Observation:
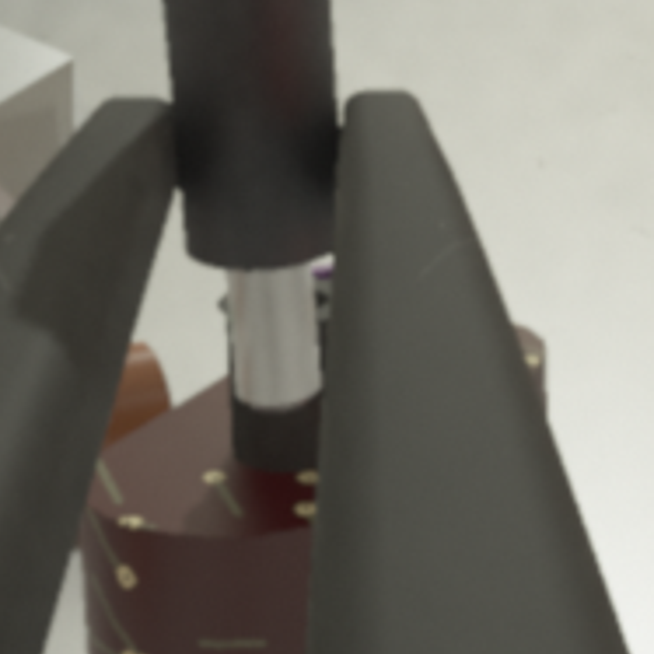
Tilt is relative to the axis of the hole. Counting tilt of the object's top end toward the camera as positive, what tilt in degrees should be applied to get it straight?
-4°

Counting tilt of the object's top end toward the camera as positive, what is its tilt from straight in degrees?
4°

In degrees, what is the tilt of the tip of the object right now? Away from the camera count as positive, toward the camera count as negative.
+4°

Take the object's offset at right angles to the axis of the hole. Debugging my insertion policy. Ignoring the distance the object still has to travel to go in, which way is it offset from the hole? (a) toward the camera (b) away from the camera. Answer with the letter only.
a

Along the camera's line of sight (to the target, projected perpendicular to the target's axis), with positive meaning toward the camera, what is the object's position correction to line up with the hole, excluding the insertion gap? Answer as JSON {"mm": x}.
{"mm": -24}

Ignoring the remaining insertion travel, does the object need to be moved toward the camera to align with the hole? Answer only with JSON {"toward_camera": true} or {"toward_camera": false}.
{"toward_camera": false}

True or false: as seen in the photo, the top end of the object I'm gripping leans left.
True

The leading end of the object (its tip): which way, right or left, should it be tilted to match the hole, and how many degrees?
Left, 2°

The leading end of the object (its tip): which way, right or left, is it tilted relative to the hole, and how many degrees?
Right, 2°

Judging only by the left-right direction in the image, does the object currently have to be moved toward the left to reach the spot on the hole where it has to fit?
No

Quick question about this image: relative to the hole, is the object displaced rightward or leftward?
It's displaced leftward.

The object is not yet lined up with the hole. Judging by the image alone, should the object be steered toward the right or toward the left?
Toward the right
